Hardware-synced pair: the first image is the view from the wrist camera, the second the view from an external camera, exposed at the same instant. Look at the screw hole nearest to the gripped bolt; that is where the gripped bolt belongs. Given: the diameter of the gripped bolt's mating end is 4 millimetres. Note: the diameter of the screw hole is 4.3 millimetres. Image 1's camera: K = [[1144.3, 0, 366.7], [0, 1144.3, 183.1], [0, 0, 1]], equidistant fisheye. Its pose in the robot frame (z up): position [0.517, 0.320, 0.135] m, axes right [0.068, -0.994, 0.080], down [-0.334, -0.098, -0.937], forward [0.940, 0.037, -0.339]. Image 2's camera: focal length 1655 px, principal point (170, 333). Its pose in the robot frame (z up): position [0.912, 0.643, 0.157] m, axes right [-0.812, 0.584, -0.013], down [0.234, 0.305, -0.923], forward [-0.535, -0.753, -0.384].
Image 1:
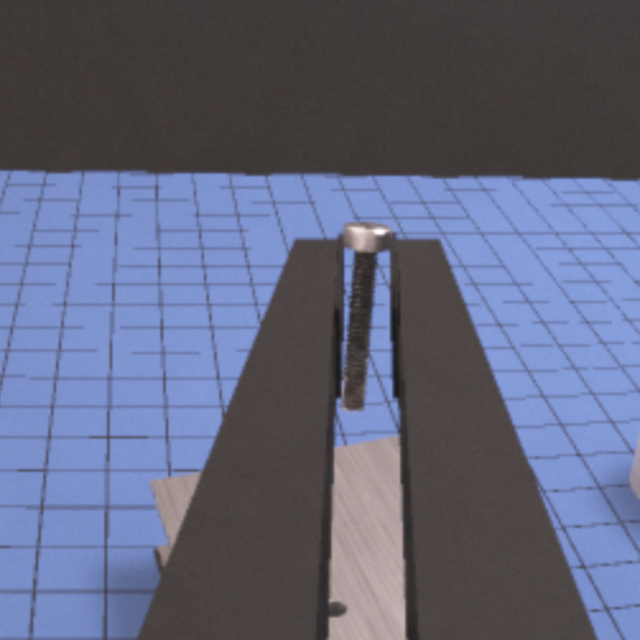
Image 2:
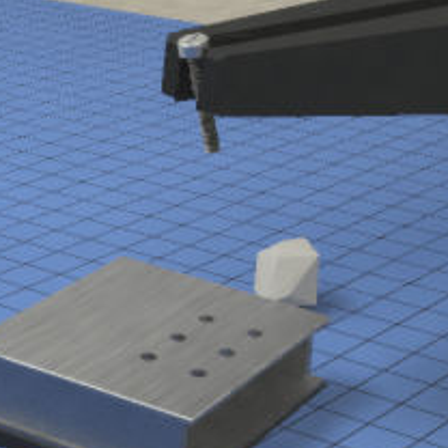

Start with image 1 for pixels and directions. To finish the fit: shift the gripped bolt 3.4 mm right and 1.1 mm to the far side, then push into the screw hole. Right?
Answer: Not yet. That move goes the wrong way. Tilt the gripped bolt's tail end 5.2 degrees left and 13.8 degrees to the near side, pivoting on its leading end. Move the gripped bolt 3.4 mm left and 1.1 mm to the far side. Then push it straight in.
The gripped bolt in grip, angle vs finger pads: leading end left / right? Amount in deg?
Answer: left, 4.9 degrees
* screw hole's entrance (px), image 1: (335, 609)
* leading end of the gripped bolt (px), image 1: (352, 408)
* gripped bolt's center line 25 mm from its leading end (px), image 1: (365, 254)
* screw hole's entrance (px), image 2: (206, 318)
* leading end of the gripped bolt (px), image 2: (213, 150)
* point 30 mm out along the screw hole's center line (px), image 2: (214, 210)
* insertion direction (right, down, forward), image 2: [-0.06, 0.90, 0.42]
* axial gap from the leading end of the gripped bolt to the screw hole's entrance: 44.5 mm
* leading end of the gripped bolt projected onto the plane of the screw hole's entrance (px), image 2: (201, 313)
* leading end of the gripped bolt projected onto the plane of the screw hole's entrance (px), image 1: (354, 613)
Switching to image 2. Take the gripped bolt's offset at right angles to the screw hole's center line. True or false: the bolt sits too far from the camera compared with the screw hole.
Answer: True
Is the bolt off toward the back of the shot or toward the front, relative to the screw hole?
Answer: Toward the back
